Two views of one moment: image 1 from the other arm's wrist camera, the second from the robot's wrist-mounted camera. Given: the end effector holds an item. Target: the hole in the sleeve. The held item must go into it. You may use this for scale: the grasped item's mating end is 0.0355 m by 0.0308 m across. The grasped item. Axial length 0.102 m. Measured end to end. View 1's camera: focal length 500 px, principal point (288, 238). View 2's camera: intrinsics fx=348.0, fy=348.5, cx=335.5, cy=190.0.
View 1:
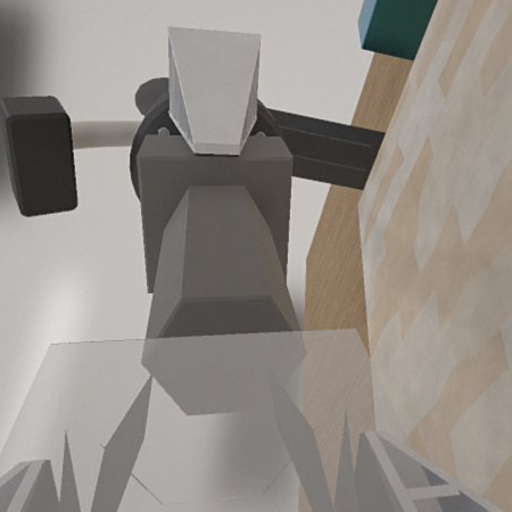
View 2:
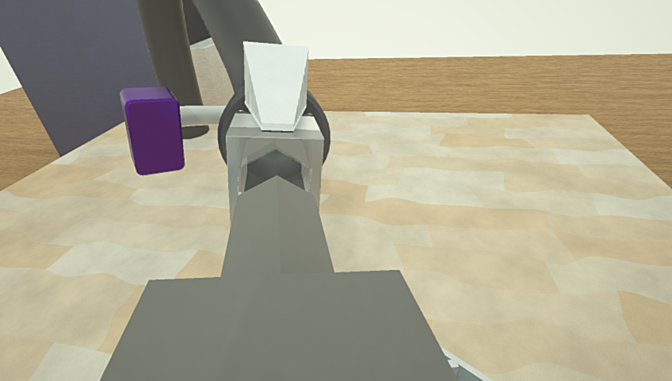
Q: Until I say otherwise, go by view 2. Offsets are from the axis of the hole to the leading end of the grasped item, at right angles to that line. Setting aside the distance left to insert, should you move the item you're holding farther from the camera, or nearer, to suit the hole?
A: Nearer
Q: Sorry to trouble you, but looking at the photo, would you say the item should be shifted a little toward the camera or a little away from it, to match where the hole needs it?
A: toward
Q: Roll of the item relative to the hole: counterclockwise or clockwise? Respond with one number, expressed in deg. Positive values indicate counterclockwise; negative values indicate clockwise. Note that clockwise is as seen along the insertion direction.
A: 0.0
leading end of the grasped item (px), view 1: (226, 359)
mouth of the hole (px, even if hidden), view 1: (212, 434)
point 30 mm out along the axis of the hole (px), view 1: (210, 333)
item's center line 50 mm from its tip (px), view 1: (219, 255)
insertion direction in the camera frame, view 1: [0.15, 0.42, -0.90]
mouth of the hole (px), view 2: (275, 187)
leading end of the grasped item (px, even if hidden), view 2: (276, 214)
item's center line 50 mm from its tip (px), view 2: (278, 297)
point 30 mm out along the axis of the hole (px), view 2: (276, 218)
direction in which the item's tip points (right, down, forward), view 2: [-0.17, -0.41, 0.89]
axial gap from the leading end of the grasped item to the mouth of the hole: 20.4 mm
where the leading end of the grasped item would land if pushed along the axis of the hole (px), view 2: (275, 193)
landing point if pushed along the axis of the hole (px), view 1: (231, 433)
